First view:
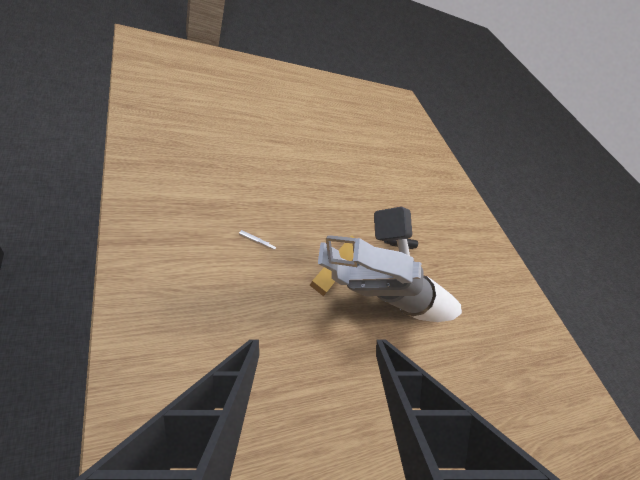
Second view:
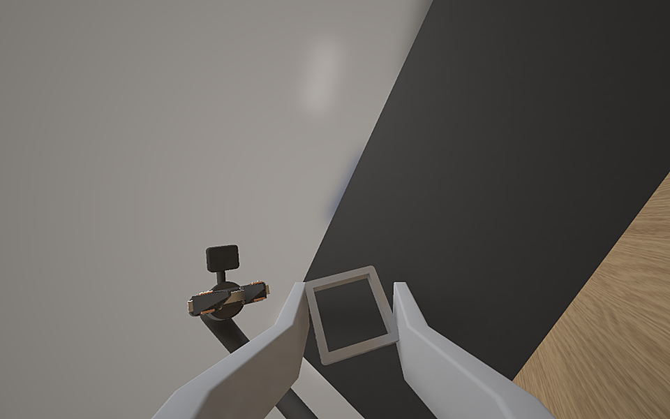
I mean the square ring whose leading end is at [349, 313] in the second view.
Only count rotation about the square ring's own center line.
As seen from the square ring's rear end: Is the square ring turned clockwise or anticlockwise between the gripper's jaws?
anticlockwise
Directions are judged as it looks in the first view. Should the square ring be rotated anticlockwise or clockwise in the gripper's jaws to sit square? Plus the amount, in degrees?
17° anticlockwise
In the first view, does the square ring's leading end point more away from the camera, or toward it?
toward
